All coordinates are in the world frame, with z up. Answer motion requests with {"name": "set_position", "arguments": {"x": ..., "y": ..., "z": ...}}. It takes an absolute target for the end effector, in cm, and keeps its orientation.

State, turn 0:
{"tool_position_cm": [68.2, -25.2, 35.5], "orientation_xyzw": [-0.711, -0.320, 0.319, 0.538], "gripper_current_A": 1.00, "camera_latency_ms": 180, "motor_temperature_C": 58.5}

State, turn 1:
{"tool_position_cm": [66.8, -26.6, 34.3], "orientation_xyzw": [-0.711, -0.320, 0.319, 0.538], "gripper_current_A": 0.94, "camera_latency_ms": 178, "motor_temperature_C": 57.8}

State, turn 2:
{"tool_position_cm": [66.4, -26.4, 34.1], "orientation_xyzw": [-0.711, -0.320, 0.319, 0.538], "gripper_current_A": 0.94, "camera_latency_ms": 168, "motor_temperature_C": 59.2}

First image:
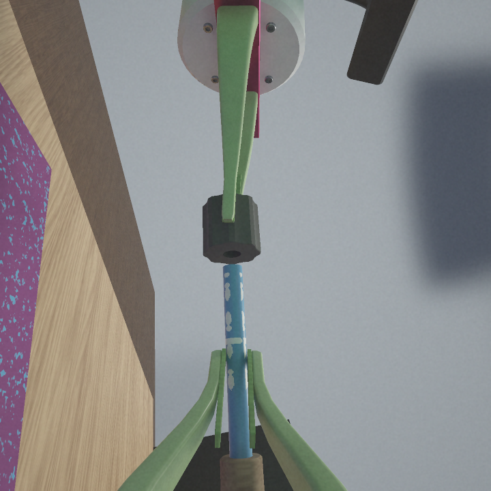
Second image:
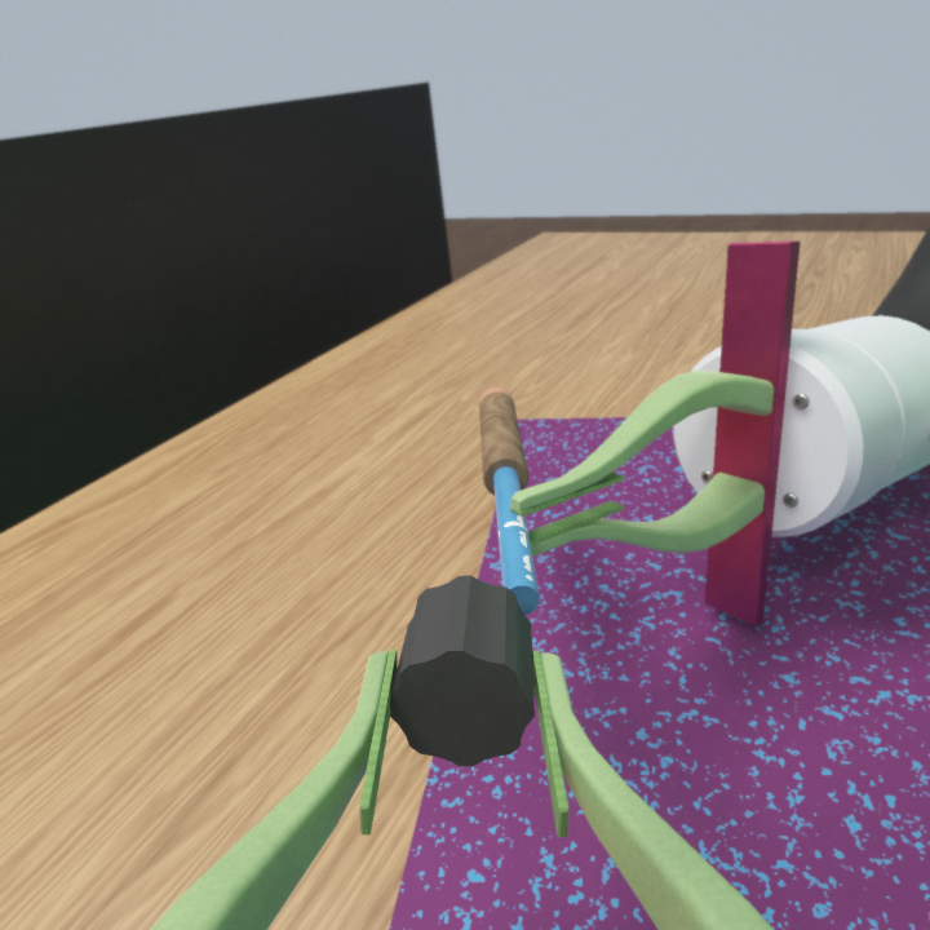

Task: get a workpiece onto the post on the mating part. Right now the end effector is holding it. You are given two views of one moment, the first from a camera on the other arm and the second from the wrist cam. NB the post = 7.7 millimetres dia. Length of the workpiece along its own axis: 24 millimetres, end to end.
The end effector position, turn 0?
[68.2, -25.2, 35.5]

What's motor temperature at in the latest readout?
59.2 C
